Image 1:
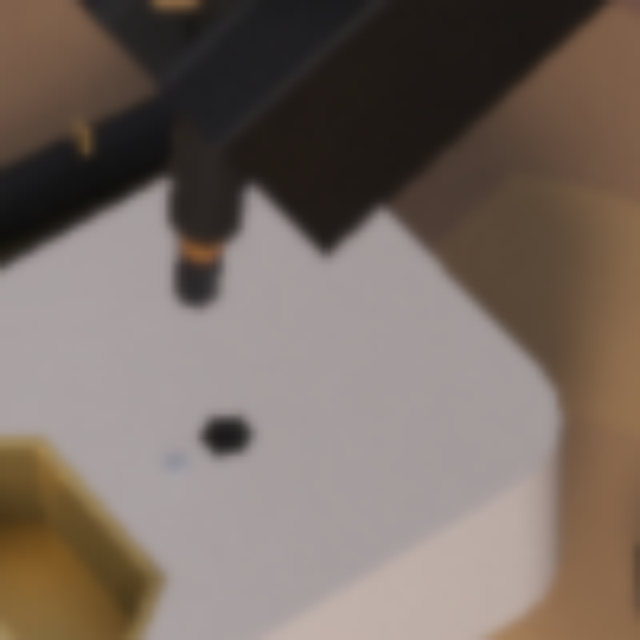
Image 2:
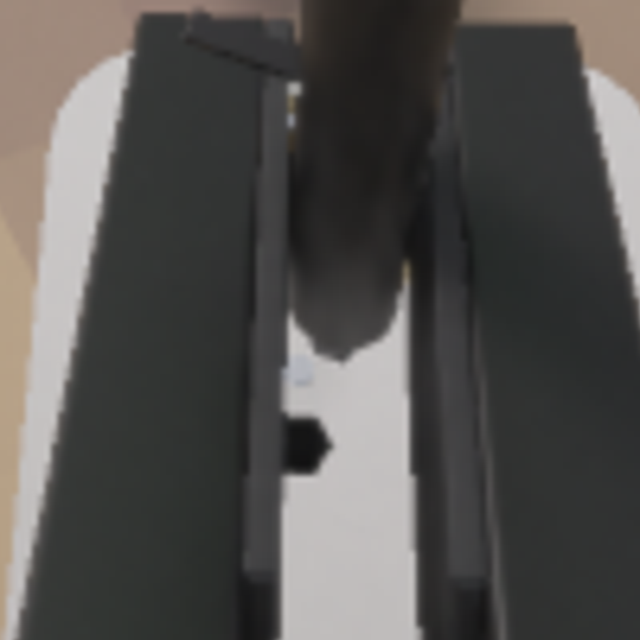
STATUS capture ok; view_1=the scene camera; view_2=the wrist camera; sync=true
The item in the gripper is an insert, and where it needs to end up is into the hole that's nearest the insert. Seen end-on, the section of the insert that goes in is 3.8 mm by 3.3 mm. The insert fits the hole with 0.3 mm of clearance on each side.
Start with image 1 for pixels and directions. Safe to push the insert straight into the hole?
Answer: No. Swing the insert's back end 8.5 deg left and 5.5 deg to the near side, pivoting on its tip. Turn it 19.4 deg counterclockwise, as seen from its back end. Shift the insert 1 mm right and 1 mm to the near side. Then push it straight in.
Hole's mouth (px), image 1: (226, 435)
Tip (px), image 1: (195, 294)
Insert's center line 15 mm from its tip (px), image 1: (212, 148)
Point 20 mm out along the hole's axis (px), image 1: (212, 270)
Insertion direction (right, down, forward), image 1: [0.02, 0.64, 0.77]
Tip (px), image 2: (336, 333)
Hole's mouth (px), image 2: (298, 444)
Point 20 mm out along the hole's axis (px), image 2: (304, 308)
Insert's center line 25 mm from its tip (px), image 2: (353, 209)
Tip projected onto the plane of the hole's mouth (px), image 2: (329, 437)
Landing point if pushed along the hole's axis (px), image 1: (206, 422)
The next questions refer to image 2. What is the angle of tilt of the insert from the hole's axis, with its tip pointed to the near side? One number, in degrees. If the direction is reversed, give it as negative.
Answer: -10.1
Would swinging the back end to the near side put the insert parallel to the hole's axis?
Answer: No
